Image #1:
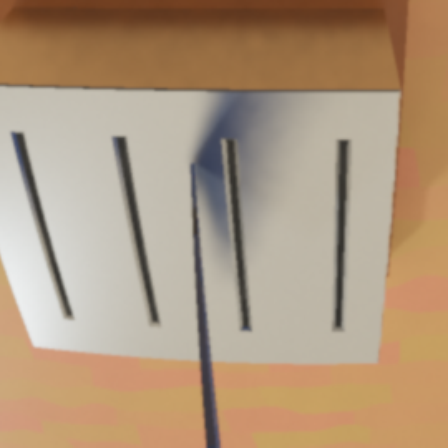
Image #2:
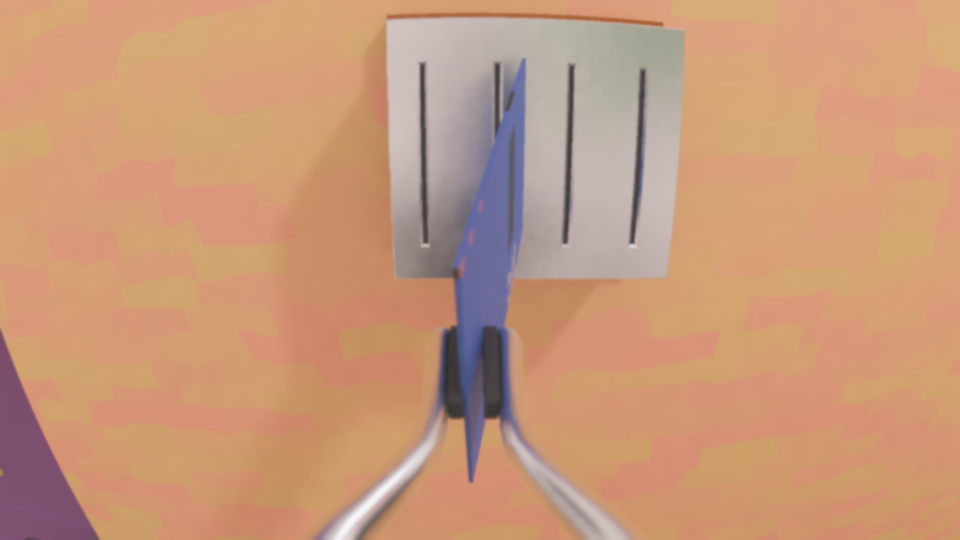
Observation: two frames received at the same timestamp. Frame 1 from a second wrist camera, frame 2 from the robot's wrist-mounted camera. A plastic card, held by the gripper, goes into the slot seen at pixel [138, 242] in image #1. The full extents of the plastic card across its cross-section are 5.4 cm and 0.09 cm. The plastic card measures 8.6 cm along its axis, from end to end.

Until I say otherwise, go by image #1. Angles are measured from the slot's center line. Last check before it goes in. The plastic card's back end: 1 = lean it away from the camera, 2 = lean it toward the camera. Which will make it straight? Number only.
1
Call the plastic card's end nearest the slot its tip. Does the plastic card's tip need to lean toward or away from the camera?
It needs to lean toward the camera.
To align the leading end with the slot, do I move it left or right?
Left
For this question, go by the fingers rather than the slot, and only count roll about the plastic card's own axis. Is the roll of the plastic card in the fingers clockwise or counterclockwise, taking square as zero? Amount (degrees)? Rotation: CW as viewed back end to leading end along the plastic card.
Counterclockwise, 2°
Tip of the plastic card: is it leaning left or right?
Left.
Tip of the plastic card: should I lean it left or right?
Right.
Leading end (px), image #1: (202, 285)
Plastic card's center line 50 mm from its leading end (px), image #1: (215, 434)
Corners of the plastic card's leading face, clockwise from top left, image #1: (190, 169), (195, 169), (214, 385), (210, 386)
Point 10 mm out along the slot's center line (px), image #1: (128, 275)
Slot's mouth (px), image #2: (569, 157)
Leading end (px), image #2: (523, 150)
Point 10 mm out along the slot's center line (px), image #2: (575, 162)
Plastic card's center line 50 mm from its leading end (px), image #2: (497, 260)
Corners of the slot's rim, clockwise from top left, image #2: (569, 68), (575, 68), (568, 242), (563, 242)
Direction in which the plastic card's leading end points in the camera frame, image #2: [0.18, -0.62, 0.76]
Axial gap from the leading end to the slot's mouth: 8.9 mm
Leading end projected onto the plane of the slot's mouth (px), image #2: (520, 146)
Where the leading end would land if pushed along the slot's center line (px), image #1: (207, 256)
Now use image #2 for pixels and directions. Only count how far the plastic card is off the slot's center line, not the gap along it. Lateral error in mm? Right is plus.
-14.9 mm
